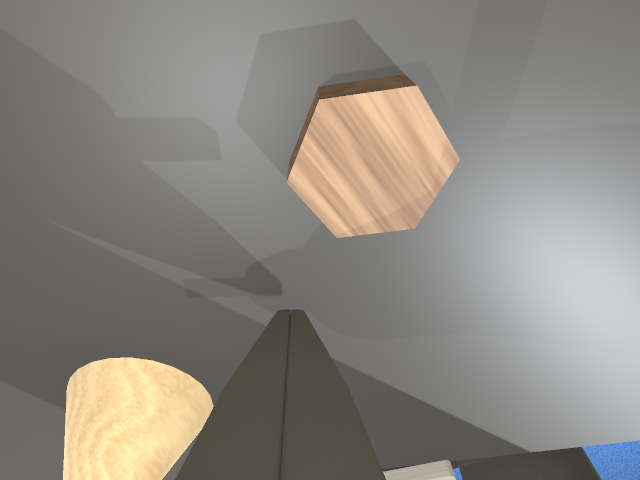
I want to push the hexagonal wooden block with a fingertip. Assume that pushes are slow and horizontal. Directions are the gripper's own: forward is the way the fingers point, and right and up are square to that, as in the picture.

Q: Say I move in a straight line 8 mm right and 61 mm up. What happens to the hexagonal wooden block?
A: It slides, and turns clockwise by about 20° (seen from above).

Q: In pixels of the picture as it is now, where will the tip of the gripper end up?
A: [306, 176]

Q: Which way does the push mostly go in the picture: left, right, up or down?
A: up

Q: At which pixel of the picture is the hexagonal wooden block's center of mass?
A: [368, 160]

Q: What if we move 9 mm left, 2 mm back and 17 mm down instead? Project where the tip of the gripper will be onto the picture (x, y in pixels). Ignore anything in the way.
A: [272, 347]

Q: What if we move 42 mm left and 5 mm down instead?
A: [188, 325]
